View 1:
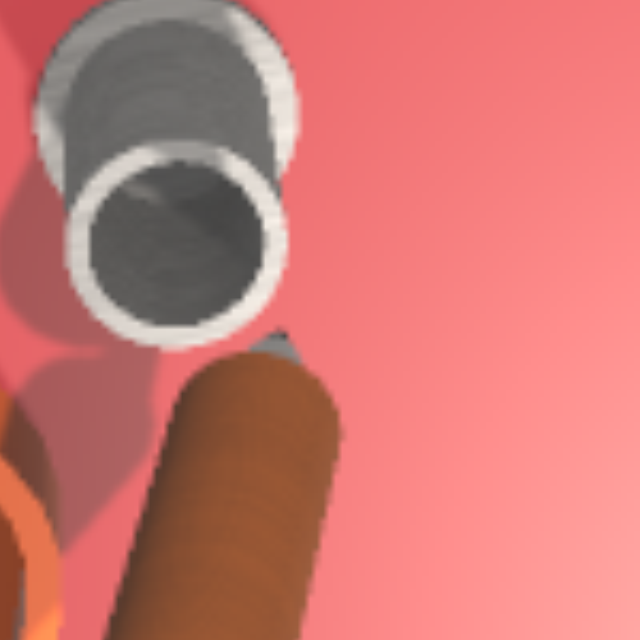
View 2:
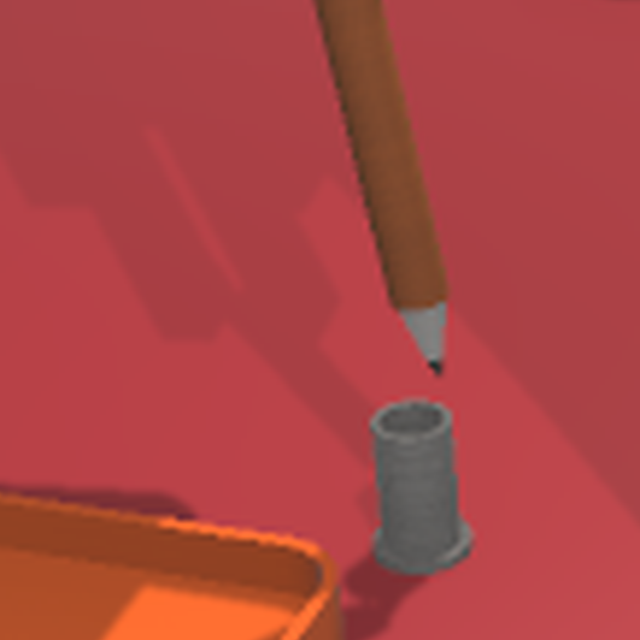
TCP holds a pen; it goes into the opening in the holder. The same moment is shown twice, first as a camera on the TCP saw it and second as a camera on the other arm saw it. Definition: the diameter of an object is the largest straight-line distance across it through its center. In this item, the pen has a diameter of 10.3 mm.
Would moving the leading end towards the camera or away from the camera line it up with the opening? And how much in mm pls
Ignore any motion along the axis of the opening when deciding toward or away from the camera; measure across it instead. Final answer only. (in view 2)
away, 3.7 mm
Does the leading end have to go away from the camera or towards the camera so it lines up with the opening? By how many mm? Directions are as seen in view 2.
away, 3.7 mm
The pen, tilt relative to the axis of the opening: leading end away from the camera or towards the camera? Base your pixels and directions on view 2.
towards
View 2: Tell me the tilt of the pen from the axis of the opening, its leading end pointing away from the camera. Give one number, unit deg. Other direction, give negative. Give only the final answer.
-2
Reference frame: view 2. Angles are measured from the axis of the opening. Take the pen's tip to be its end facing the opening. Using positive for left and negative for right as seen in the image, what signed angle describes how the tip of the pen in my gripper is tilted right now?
-8°
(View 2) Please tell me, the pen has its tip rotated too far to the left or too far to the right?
Too far to the right.
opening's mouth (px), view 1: (176, 245)
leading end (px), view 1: (279, 336)
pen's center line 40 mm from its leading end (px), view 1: (207, 616)
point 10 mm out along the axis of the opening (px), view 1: (180, 302)
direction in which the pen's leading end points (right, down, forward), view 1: [0.18, -0.48, 0.86]
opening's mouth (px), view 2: (411, 420)
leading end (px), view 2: (439, 376)
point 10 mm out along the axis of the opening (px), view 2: (406, 369)
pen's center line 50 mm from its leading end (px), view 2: (371, 97)
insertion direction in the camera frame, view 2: [0.04, 0.84, 0.53]
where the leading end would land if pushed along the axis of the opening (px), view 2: (443, 428)
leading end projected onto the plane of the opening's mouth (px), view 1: (272, 277)
